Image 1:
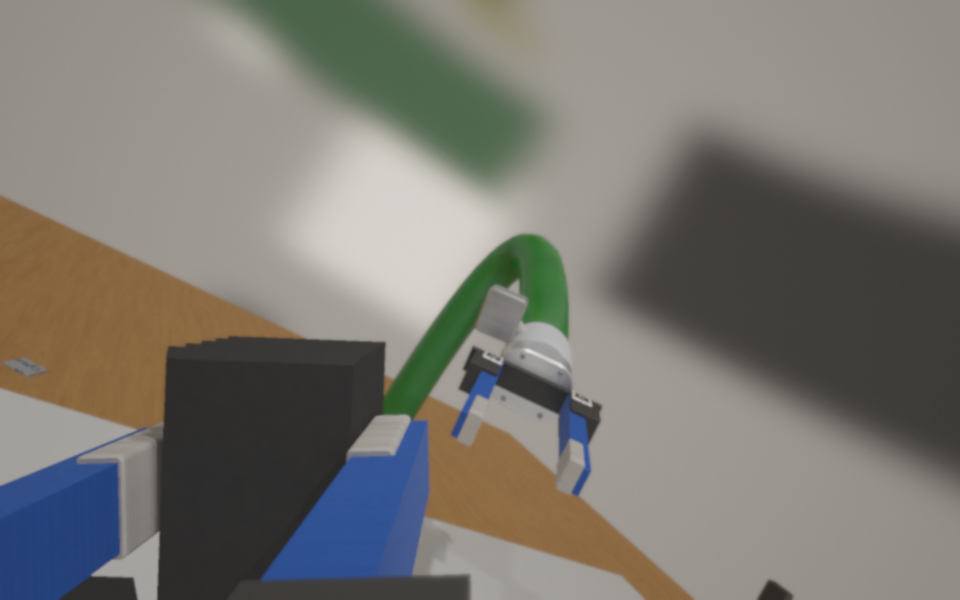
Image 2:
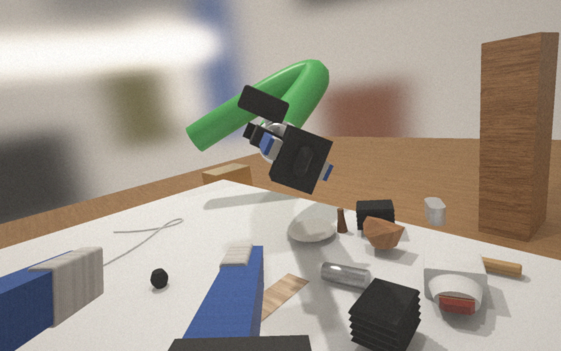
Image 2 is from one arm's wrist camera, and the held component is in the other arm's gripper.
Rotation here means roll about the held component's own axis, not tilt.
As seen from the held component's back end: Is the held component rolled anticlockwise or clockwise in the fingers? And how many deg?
Clockwise, 4 degrees
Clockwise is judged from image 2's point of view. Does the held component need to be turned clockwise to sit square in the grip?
Yes
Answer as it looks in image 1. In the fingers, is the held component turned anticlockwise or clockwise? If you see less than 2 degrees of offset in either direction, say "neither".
Clockwise
